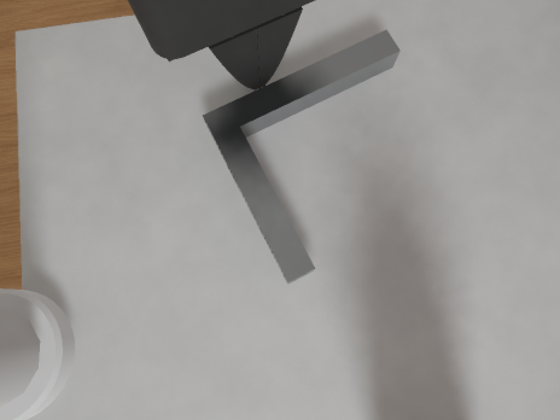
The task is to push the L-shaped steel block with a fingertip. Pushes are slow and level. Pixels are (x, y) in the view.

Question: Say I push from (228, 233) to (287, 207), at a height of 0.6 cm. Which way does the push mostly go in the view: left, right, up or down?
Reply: right

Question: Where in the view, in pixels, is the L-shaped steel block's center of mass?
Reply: (286, 137)

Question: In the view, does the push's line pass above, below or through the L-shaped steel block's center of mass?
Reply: Below it

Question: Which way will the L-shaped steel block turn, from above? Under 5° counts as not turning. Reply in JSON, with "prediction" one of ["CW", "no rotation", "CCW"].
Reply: {"prediction": "CCW"}
